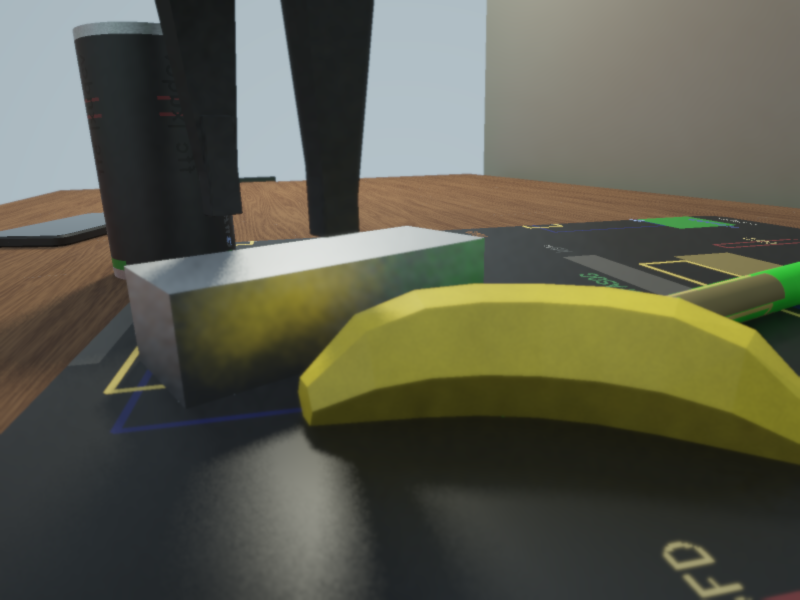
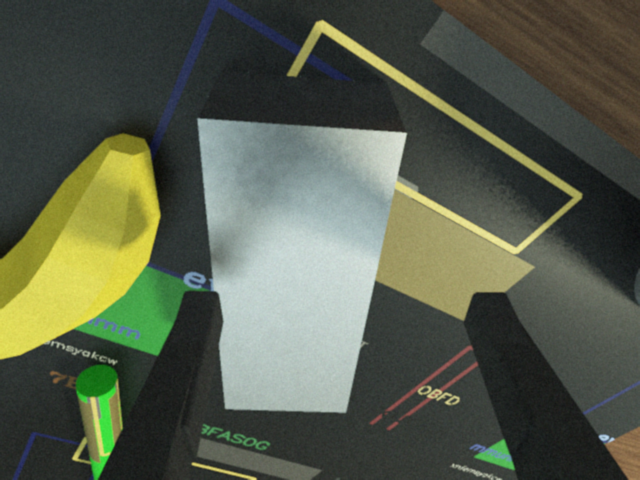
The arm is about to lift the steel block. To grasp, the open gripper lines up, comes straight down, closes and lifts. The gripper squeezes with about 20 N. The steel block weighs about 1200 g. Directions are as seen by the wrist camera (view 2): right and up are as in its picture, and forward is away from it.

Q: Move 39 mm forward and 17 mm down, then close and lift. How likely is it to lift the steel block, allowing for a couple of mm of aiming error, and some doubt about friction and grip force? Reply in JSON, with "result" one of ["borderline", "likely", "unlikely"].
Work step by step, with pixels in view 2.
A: Open fingertips: (247, 339) and (431, 339)
Their height above the table: 21 mm
Way in: a finger hits the steel block at (220, 353).
Answer: {"result": "unlikely"}

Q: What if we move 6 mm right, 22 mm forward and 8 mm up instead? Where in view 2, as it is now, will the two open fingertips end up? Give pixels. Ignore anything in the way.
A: (255, 270) and (461, 271)

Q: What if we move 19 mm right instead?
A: (293, 306) and (537, 307)

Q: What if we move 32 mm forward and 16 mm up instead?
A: (243, 245) and (435, 246)

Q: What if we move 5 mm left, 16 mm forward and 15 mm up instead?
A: (217, 248) and (433, 249)

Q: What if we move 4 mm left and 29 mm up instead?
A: (207, 197) and (453, 199)

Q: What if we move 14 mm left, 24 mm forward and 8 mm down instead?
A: (193, 321) and (397, 322)

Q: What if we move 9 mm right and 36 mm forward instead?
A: (271, 291) and (458, 291)
